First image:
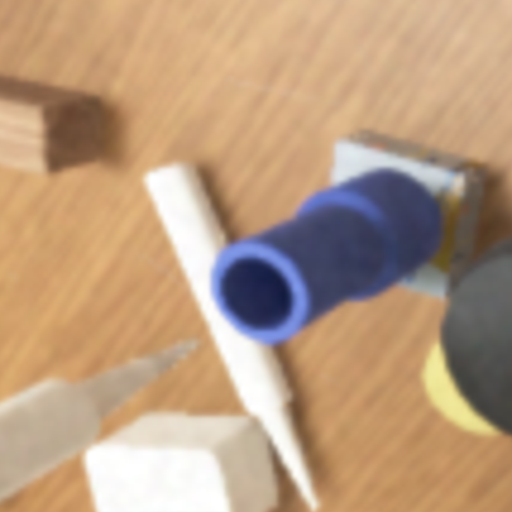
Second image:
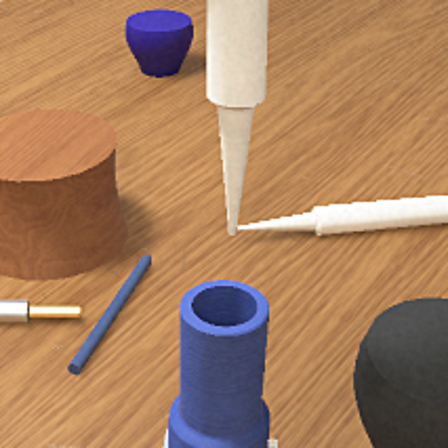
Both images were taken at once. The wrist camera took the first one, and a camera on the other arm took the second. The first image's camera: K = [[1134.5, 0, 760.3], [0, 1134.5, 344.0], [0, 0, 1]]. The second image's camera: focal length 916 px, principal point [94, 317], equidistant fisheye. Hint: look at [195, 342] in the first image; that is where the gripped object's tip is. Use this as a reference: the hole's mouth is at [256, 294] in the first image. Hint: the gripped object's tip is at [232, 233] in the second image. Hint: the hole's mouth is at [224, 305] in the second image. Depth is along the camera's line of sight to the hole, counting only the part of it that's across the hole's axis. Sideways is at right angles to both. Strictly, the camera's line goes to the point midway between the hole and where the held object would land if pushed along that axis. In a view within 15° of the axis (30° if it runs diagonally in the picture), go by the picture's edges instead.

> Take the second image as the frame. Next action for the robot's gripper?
It's lined up and straight, so push it straight in.
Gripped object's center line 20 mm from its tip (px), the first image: [116, 386]
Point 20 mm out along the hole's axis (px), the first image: [190, 329]
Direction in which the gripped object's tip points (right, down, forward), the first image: [0.14, -0.34, 0.93]
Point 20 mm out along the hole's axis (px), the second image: [227, 228]
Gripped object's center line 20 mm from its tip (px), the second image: [235, 146]
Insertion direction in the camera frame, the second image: [0.06, 0.78, 0.62]
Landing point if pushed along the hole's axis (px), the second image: [229, 311]
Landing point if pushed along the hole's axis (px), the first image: [261, 305]
